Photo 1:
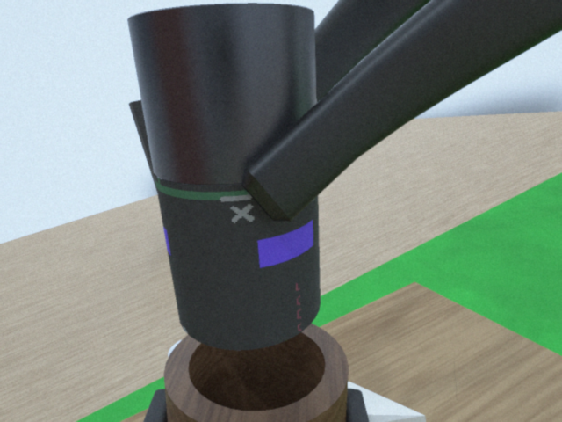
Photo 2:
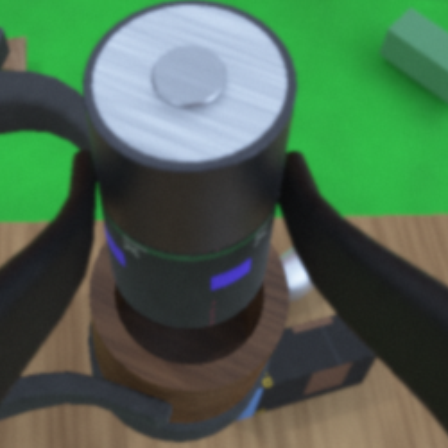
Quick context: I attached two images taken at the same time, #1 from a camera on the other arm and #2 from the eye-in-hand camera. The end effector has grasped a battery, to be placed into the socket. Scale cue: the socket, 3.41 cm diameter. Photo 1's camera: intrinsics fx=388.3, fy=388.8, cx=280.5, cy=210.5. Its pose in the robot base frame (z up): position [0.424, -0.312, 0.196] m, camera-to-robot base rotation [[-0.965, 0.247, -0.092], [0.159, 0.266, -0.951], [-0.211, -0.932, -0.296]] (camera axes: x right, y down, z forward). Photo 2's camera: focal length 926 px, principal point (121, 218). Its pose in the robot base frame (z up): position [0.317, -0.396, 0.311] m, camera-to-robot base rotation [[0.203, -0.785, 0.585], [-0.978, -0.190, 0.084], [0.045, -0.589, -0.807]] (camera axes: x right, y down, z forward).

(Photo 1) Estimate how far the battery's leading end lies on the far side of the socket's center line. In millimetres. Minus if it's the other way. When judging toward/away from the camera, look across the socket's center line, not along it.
-1.9
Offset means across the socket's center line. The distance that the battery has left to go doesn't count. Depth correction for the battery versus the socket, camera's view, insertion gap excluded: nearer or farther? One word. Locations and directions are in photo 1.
farther
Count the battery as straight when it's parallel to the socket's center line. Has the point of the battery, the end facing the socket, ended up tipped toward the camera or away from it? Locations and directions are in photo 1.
Away from it
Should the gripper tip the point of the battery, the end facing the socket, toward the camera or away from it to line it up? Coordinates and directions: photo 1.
Toward the camera
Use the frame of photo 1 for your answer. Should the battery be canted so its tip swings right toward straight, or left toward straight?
Left
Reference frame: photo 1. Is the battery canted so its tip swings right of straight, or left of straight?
Right
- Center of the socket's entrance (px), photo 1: (257, 359)
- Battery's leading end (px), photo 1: (250, 303)
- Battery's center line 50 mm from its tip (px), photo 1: (229, 80)
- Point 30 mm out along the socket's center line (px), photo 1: (256, 248)
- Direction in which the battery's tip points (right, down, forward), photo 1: [0.05, 0.93, 0.35]
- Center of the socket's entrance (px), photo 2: (189, 291)
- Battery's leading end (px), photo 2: (188, 256)
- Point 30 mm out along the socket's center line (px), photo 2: (199, 241)
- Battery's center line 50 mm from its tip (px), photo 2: (188, 120)
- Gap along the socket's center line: 16.8 mm
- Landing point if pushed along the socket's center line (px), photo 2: (183, 282)
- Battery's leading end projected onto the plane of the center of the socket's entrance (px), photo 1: (251, 364)
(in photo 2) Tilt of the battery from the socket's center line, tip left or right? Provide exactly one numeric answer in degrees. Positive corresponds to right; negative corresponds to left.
4
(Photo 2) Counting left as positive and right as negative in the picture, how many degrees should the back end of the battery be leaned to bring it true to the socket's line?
-4°
